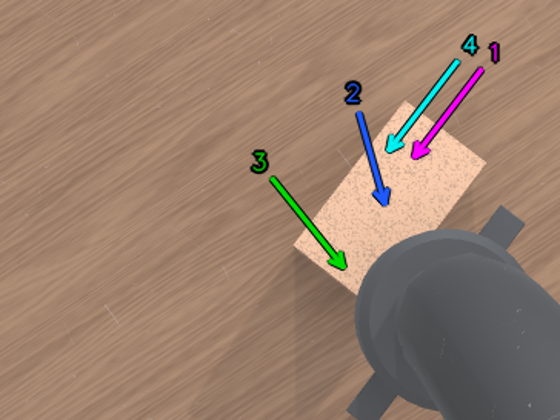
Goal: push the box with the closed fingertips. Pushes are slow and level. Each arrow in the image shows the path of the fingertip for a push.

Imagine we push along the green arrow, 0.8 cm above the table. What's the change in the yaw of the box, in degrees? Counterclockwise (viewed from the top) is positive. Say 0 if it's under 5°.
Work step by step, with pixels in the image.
The push goes from (272, 178) to (343, 266).
In the image, it goes mostly down.
The center of mass is at (386, 207).
The push's line passes left of the center of mass.
Pushing down, left of the center of mass, turns it counterclockwise.
Answer: 23
